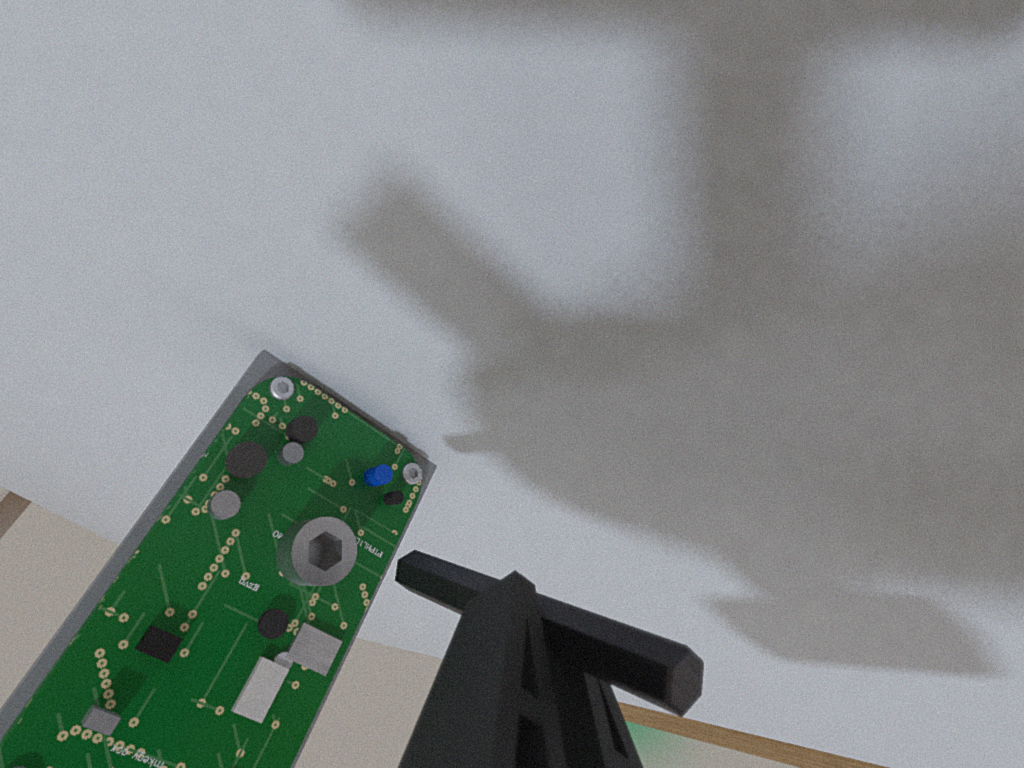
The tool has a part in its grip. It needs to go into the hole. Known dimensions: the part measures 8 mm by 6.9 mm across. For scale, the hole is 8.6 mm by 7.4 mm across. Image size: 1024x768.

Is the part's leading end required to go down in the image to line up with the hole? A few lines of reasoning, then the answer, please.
Leading end at (410, 569), hole at (325, 550)
Gap along the axis ≈ 21.3 mm
Pushed straight in, it lands at (365, 570)
Its miss has a component of 21.1 px down in the image
Scale that way ≈ 4.7 px/mm
Offset = 21.1 / 4.7 = 4.5 mm
Final answer: no
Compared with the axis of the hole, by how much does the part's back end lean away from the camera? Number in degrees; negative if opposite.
2
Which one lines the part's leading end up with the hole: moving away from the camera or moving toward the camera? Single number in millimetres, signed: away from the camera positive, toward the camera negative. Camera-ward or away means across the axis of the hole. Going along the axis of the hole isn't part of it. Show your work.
Leading end at (410, 569), hole at (325, 550)
Gap along the axis ≈ 21.3 mm
Pushed straight in, it lands at (365, 570)
Its miss has a component of 40.2 px away from the camera
Scale that way ≈ 4.33 px/mm
Offset = 40.2 / 4.33 = 9.3 mm
Final answer: -9.3
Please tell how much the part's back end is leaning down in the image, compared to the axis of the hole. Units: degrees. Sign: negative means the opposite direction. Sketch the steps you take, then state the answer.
Leading end at (410, 569)
50 mm back along its center line: (593, 644)
If it were straight, that would be at (585, 566)
The difference has a component of 78.6 px down in the image
At about 7.79 px/mm, that's 78.6 / 7.79 = 10.1 mm
Its back end leans asin(10.1 / 50) = 12° that way, so its leading end points up in the image
Final answer: 12
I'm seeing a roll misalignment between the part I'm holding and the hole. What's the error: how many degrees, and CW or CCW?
4° CW
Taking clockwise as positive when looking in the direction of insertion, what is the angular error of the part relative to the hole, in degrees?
4°
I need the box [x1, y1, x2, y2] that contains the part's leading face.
[396, 552, 424, 586]
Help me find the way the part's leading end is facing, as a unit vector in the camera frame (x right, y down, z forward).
[-0.62, 0.03, 0.78]
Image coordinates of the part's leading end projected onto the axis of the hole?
(367, 547)
